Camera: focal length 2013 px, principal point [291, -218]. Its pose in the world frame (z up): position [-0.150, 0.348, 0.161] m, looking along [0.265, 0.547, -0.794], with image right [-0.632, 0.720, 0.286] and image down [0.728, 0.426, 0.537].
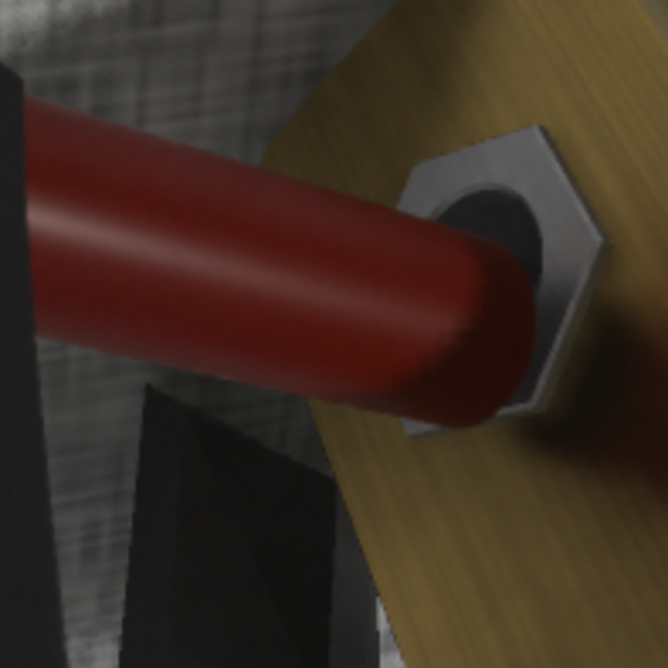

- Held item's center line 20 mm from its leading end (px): [305, 288]
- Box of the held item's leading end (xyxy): [394, 236, 536, 428]

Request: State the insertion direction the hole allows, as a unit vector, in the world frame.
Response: [0.00, 1.00, 0.00]
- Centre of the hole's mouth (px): [468, 275]
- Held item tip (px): [462, 330]

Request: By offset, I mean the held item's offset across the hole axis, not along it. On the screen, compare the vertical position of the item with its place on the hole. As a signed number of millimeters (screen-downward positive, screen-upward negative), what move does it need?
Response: -5 mm

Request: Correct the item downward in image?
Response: No

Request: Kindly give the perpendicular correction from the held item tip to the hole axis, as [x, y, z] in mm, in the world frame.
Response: [-0.2, 0.0, -8.6]

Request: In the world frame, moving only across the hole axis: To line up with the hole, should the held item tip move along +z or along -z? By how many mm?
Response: 9 mm -z

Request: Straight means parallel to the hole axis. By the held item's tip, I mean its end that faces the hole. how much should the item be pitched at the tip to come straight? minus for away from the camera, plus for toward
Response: +3.5°

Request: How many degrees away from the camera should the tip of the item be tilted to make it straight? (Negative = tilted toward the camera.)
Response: -3.5°
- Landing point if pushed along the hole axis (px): [501, 346]

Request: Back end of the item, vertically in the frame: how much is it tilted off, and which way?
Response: 4.9°, down

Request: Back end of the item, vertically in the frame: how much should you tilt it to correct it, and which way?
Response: 4.9°, up

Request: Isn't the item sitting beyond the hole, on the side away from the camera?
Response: No

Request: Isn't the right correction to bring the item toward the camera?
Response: No
